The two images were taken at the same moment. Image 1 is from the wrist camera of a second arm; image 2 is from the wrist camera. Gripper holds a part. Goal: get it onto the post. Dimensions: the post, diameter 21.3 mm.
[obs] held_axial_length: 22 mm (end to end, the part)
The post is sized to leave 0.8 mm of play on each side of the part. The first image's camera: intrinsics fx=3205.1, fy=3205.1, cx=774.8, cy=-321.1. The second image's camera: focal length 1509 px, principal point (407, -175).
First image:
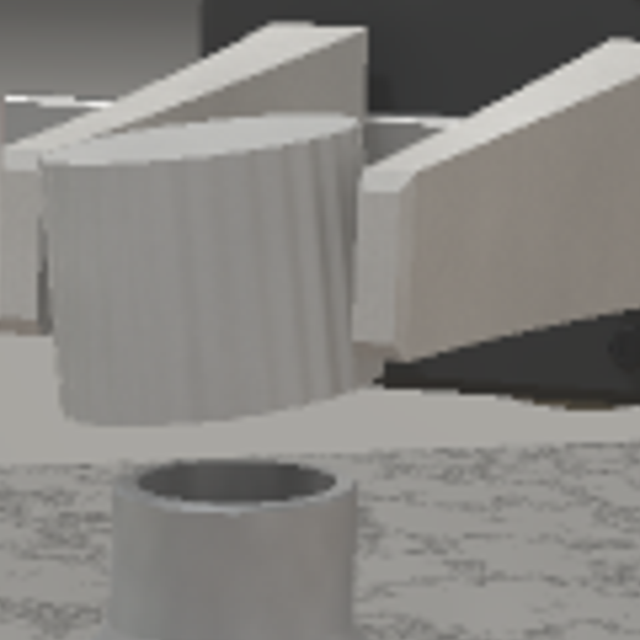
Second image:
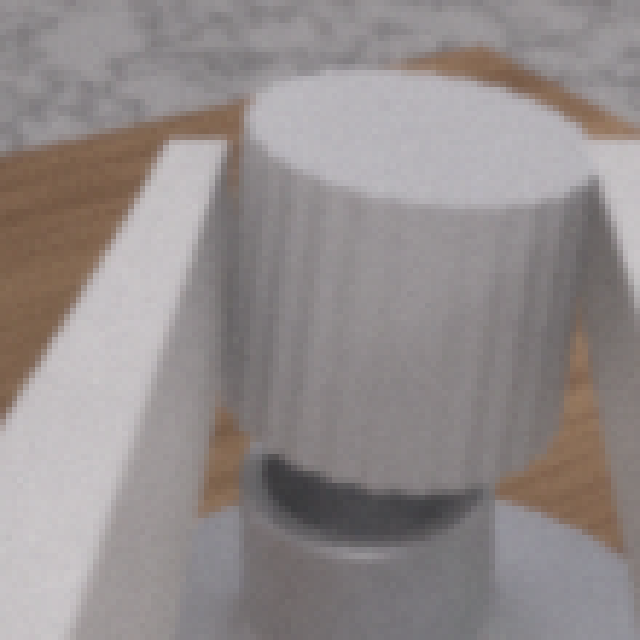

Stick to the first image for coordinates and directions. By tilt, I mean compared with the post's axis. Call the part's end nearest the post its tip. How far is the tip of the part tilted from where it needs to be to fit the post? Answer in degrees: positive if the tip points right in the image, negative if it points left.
+7.5°
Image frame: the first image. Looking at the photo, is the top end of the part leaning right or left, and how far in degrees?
Left, 7.5°
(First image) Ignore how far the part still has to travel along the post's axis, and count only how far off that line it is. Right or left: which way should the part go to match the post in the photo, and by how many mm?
Right, 1 mm
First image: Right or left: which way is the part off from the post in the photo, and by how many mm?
Left, 1 mm
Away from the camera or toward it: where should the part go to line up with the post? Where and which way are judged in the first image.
Toward it
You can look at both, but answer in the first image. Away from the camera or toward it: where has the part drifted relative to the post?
Away from it
